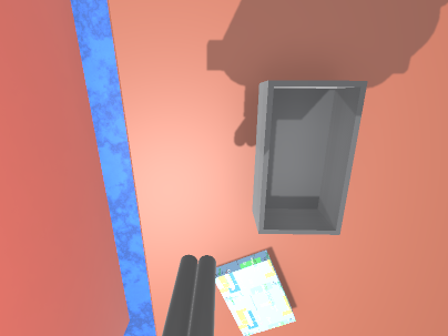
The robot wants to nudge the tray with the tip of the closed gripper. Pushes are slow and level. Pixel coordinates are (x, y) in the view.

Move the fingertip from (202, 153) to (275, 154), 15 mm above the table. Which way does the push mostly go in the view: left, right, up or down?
right

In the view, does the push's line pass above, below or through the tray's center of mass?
Through it

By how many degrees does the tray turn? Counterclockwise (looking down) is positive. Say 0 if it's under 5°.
0
